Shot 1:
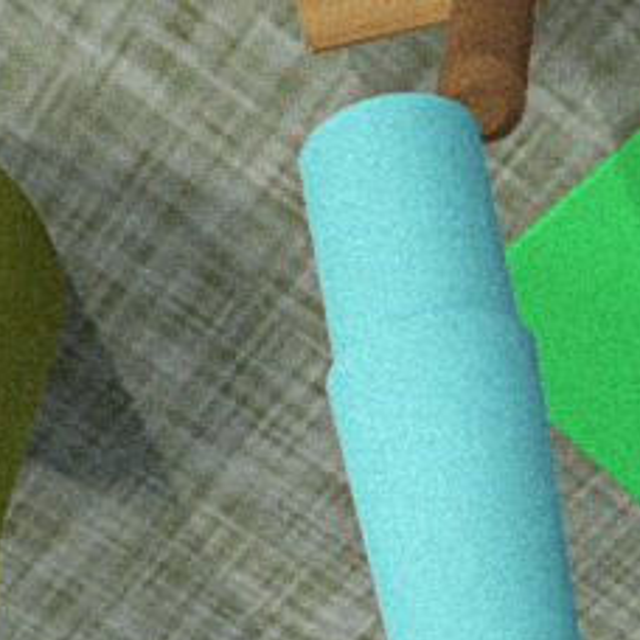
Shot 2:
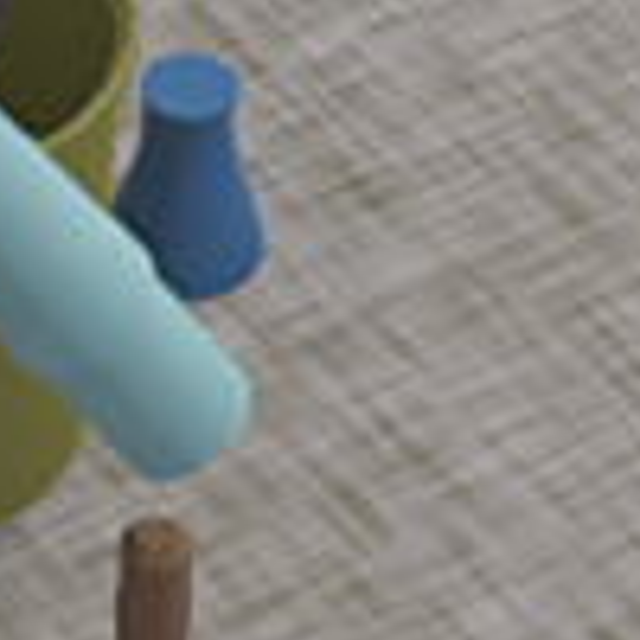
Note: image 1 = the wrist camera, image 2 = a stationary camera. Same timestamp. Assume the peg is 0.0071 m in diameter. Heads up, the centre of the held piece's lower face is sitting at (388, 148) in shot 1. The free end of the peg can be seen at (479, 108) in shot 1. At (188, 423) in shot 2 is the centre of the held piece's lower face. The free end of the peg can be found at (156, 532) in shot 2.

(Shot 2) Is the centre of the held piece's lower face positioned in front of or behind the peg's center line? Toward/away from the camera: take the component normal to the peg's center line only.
behind
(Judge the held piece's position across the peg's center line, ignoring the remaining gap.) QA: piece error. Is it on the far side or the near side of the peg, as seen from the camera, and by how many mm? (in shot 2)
Far side, 5.7 mm
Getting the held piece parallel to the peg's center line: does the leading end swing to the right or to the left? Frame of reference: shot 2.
left
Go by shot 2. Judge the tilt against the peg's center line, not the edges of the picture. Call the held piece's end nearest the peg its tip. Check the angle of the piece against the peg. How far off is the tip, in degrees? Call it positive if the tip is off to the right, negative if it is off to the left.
+33°
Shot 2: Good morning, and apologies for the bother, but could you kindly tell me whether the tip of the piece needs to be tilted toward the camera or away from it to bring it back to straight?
Toward
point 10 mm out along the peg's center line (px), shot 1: (470, 167)
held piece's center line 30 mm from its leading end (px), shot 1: (460, 514)
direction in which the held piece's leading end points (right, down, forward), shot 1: [-0.16, -0.95, 0.27]
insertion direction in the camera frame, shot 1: [0.11, -0.69, 0.71]
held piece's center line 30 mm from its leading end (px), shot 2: (12, 233)
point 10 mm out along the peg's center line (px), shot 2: (159, 455)
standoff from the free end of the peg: 8.7 mm
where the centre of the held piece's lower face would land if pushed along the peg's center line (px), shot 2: (185, 489)
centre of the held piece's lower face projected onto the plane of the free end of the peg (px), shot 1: (398, 98)
